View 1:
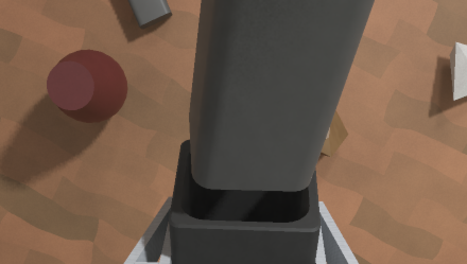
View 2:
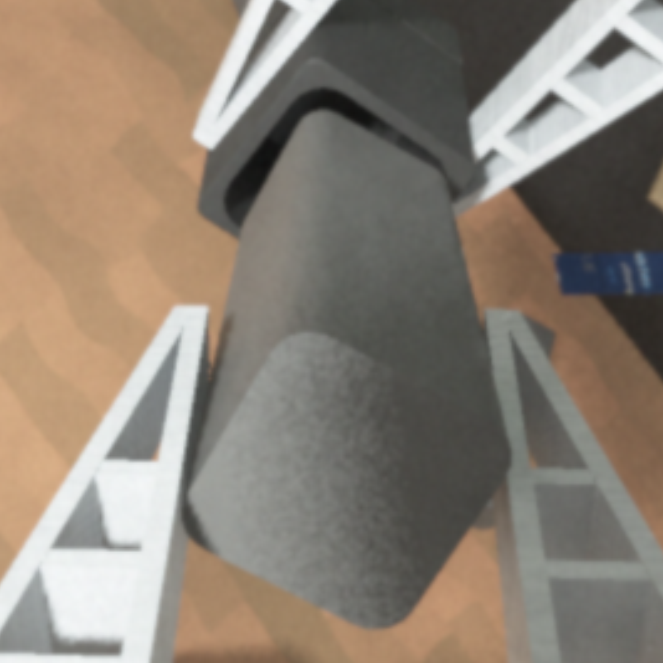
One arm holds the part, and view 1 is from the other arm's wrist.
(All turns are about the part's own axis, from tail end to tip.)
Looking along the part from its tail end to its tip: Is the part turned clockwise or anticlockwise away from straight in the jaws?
Clockwise
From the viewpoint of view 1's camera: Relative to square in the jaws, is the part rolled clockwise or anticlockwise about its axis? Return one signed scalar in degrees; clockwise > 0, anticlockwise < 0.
29
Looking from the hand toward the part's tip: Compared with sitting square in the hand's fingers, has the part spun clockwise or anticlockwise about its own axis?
Clockwise
